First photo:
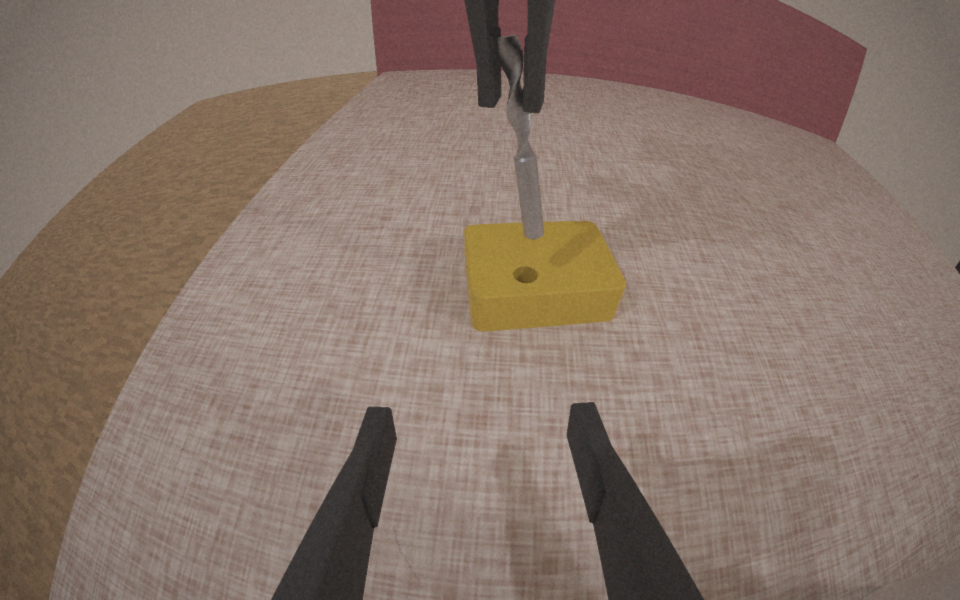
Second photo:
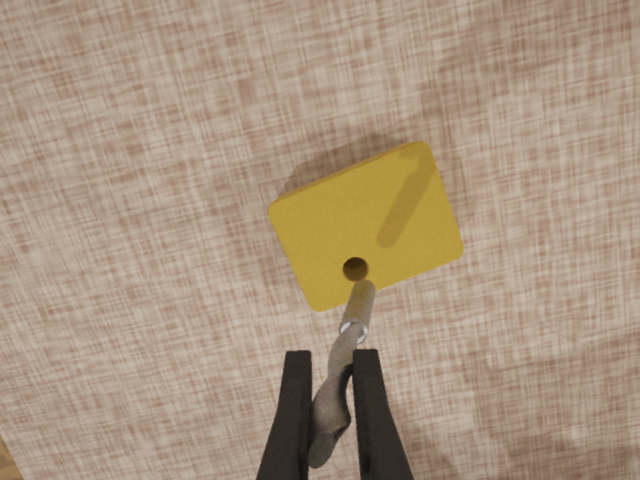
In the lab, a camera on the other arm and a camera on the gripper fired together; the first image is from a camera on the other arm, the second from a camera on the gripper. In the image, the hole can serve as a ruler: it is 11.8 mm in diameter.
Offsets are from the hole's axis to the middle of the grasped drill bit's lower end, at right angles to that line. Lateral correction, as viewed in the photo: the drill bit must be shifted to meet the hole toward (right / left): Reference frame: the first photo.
Left
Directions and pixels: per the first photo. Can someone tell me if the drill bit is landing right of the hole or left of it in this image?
It's landing right of it.
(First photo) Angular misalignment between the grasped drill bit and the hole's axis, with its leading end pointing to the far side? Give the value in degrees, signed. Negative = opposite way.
-1
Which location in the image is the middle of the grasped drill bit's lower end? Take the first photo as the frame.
(534, 234)
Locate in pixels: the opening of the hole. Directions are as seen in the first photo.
(525, 273)
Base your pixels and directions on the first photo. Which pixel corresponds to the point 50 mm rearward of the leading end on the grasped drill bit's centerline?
(520, 124)
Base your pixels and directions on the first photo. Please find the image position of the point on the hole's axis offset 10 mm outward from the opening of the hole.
(527, 257)
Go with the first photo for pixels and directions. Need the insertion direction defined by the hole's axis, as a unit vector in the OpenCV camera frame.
[-0.01, 0.69, 0.73]
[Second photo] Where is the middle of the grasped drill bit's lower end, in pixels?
(364, 289)
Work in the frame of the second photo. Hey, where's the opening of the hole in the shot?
(355, 269)
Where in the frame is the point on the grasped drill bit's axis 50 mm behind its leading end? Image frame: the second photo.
(346, 355)
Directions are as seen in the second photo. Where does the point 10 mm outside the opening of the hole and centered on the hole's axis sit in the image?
(357, 276)
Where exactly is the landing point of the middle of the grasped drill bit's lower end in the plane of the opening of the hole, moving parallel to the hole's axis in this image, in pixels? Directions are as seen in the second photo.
(359, 270)
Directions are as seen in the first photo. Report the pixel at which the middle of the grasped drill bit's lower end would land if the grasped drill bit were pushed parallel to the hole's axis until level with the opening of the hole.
(529, 275)
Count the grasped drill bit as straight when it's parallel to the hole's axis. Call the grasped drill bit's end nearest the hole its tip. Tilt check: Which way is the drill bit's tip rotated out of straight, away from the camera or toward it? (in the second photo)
The tip is rotated 3° away from the camera.
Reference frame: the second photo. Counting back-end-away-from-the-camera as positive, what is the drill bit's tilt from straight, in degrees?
-3 degrees
